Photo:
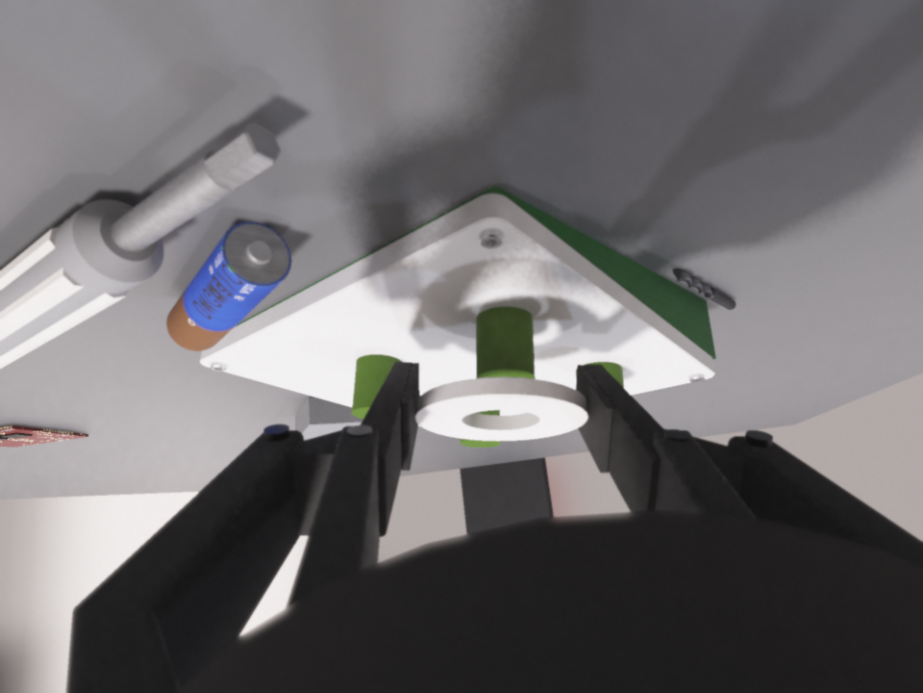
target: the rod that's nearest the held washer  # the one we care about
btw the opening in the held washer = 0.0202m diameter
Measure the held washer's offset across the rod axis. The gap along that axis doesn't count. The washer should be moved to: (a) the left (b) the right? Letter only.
b

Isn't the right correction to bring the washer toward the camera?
Yes

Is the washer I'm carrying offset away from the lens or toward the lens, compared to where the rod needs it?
It's offset away from the lens.
